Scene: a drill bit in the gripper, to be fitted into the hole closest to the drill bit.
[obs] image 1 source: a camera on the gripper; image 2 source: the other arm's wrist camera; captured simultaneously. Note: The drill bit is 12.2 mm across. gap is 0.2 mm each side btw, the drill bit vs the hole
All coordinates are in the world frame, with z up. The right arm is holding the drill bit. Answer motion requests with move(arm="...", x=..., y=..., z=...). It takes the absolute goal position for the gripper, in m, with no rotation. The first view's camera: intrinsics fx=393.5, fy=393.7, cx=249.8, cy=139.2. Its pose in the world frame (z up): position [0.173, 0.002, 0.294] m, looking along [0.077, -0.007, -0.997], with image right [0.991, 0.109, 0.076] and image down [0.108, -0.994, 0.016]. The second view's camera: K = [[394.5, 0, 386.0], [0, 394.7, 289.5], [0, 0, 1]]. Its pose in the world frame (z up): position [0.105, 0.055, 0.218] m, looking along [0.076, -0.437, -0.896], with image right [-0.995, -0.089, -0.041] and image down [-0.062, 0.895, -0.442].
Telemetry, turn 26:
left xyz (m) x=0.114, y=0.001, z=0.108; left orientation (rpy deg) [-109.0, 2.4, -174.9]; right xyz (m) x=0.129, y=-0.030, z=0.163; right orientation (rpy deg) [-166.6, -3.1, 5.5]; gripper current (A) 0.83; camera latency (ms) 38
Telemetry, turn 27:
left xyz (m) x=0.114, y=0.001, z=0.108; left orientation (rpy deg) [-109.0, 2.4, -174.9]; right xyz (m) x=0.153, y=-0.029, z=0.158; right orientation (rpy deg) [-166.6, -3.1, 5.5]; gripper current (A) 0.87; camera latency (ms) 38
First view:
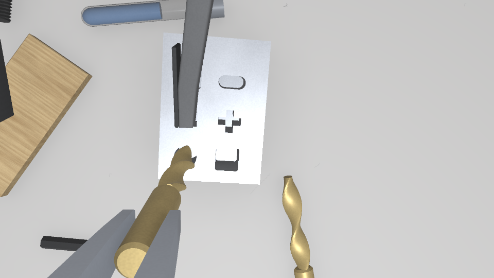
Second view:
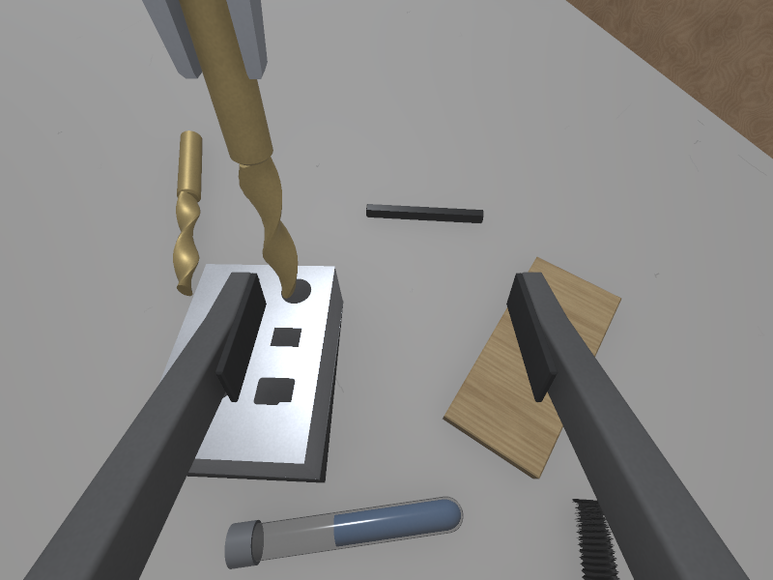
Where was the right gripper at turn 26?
x=0.129, y=-0.030, z=0.163
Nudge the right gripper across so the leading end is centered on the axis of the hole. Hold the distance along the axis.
move(arm="right", x=0.152, y=-0.031, z=0.158)
